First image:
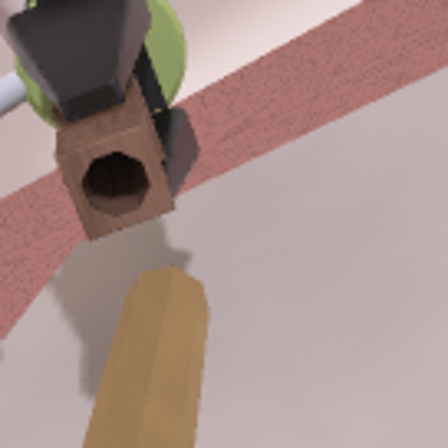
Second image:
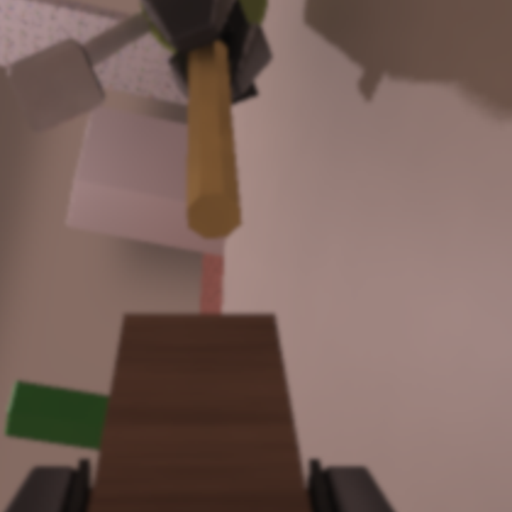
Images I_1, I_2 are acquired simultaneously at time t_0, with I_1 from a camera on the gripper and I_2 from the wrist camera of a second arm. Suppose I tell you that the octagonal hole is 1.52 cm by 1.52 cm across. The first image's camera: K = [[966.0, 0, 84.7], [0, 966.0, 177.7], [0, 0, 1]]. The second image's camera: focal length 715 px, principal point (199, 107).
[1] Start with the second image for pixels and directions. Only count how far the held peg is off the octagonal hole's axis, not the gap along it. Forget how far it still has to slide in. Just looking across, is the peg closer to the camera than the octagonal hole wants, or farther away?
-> farther away
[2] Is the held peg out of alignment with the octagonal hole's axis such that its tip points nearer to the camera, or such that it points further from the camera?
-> further
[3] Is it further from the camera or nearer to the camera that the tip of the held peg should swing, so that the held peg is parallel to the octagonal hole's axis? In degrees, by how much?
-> 11° nearer
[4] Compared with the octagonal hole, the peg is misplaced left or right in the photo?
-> Right
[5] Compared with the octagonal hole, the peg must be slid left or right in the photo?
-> Left
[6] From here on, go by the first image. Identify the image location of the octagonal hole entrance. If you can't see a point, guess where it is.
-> (115, 184)
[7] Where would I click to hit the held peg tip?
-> (167, 303)
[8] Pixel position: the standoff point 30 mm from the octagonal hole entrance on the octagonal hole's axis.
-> (121, 226)
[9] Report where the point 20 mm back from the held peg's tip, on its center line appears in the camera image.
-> (155, 364)
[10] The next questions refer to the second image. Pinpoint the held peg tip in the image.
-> (214, 216)
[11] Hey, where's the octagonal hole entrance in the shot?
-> (199, 375)
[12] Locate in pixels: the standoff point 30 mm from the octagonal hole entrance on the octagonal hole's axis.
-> (199, 273)
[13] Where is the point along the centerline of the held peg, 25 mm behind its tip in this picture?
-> (212, 161)
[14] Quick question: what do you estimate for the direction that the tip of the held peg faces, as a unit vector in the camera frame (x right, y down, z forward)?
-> [0.00, 0.47, -0.88]
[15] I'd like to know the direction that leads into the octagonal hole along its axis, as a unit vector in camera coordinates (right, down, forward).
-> [0.00, 0.29, -0.96]
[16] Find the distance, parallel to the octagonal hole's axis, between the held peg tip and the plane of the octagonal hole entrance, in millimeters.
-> 66.2 mm
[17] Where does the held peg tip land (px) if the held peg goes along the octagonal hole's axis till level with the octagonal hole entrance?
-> (222, 405)
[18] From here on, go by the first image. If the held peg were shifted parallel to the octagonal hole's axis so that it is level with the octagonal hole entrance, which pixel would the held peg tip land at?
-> (142, 189)
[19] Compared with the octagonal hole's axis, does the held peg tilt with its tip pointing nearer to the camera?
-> yes
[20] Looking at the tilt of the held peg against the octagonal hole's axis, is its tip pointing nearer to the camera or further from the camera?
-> nearer
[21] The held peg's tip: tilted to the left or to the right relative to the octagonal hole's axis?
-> right
